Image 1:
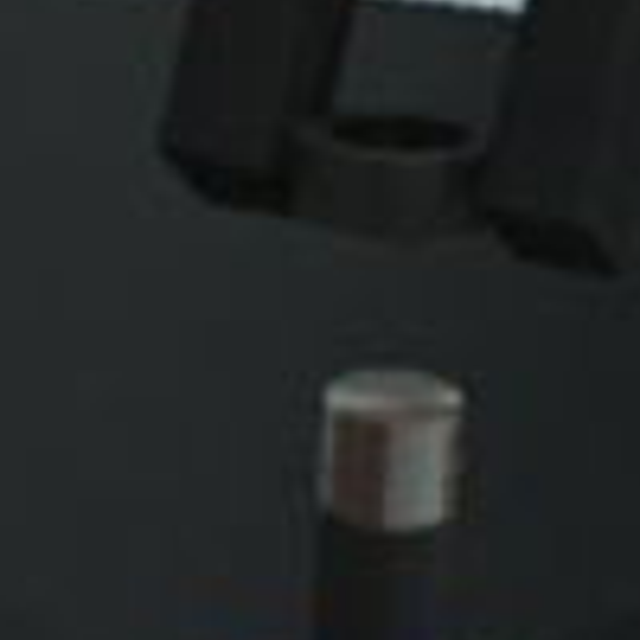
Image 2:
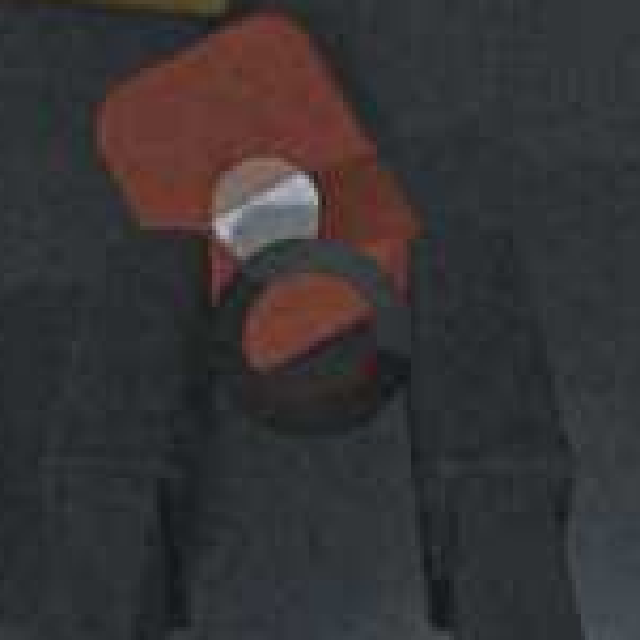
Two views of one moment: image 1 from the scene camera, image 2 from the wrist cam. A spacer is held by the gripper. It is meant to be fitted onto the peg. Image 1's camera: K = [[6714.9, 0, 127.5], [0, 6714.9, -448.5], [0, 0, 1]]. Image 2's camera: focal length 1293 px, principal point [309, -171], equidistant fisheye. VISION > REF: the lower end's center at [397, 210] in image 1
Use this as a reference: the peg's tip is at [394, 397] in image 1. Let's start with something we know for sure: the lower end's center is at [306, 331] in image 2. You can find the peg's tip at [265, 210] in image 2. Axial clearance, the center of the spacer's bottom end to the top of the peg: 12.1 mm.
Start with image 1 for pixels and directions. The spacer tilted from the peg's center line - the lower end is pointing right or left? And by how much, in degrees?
right, 2°
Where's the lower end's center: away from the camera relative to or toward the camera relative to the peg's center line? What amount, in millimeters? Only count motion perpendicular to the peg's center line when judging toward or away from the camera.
away, 14 mm
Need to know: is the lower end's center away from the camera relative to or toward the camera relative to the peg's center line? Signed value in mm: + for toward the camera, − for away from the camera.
-14
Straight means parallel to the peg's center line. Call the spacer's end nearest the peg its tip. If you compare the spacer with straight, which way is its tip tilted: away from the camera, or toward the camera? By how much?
Toward the camera, 7 degrees
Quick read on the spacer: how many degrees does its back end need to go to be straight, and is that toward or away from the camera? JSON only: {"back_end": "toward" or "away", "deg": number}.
{"back_end": "toward", "deg": 7}
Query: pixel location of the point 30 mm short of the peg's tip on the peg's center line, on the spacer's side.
[417, 86]
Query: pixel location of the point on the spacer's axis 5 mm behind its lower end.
[399, 157]
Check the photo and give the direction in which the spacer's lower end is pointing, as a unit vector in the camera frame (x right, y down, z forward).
[-0.02, 0.98, 0.17]
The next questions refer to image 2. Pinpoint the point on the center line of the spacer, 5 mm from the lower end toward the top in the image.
[310, 337]
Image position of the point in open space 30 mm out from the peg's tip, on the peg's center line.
[254, 181]
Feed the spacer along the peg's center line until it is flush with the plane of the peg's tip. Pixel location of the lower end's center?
[307, 330]
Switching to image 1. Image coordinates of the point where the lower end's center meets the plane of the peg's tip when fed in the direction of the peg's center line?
[388, 332]
